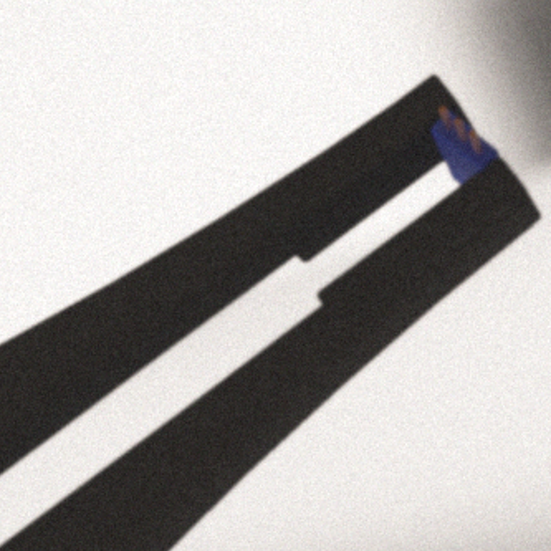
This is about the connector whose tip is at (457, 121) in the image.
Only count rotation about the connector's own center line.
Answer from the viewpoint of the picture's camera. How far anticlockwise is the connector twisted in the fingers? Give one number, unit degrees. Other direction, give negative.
14
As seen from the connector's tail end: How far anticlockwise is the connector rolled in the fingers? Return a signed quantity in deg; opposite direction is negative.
-14
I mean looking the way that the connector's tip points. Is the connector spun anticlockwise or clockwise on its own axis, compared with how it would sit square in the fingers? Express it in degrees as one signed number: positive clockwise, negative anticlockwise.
14
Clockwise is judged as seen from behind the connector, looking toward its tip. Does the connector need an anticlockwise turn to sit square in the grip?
yes
